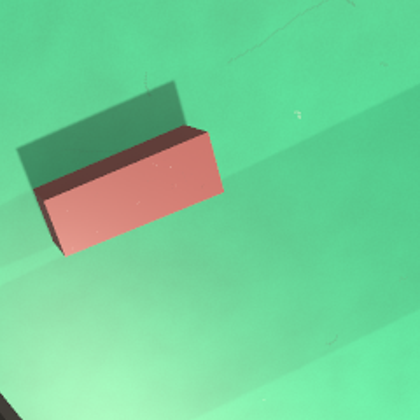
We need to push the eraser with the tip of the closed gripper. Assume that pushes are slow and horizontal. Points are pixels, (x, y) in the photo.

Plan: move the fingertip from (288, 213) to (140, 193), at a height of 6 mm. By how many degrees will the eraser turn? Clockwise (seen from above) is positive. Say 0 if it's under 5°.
-26
